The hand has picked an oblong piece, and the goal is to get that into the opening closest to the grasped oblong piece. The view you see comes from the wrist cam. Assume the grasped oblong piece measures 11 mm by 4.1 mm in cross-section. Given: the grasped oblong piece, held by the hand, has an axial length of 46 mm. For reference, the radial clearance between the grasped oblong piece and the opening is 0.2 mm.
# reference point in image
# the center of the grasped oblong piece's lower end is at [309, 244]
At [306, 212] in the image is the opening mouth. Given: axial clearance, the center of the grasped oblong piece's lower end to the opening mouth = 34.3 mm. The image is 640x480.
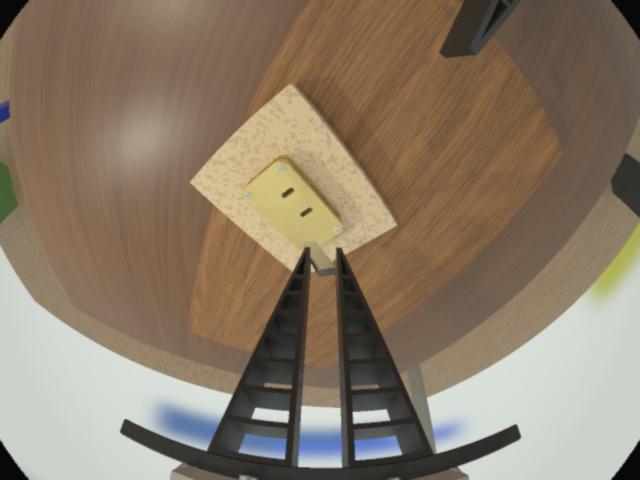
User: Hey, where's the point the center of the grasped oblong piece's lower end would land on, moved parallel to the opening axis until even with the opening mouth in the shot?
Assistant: [310, 216]
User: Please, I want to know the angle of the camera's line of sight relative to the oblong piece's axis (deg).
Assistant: 20.9
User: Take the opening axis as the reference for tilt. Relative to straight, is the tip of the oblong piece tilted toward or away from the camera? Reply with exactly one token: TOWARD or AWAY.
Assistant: AWAY
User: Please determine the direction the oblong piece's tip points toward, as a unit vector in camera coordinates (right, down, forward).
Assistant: [-0.25, -0.28, 0.93]
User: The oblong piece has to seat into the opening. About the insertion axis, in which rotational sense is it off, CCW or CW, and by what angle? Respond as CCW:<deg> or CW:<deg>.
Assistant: CW:38.8
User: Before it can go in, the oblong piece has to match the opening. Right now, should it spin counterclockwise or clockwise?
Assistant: counterclockwise
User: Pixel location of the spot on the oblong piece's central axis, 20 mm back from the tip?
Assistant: [315, 254]
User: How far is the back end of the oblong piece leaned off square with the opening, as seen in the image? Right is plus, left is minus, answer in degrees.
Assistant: 11.9°
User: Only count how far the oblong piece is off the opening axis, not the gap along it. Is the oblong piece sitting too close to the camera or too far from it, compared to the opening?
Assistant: Too far
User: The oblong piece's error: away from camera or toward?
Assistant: Away from the camera.
